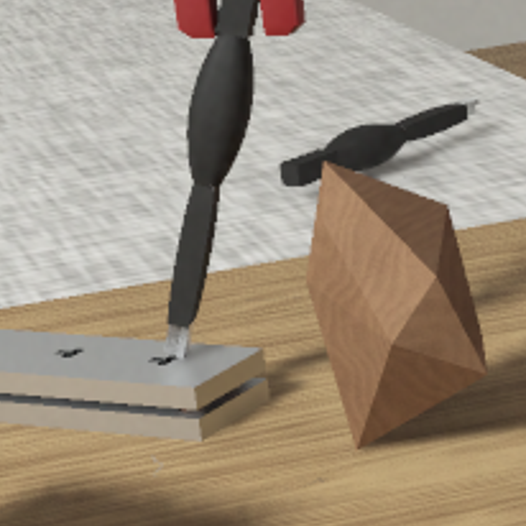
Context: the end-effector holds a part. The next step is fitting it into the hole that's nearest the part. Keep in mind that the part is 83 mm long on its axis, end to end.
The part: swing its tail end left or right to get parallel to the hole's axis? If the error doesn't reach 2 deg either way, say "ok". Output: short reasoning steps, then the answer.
Bottom at [175, 354]
50 mm back along its center line: [219, 115]
If it were straight, that would be at [140, 113]
The difference has a component of 78.3 px right
At about 5.14 px/mm, that's 78.3 / 5.14 = 15.2 mm
Its tail end leans asin(15.2 / 50) = 18° that way, so its bottom points left
Answer: left
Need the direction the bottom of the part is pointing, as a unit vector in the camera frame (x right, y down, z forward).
[-0.22, 0.95, 0.24]
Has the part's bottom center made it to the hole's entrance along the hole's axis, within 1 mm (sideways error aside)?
yes
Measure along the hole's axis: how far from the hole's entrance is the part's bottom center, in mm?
1.0 mm
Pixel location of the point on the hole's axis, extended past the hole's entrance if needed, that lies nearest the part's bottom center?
[161, 355]
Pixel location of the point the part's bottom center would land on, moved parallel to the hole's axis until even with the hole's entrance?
[176, 358]
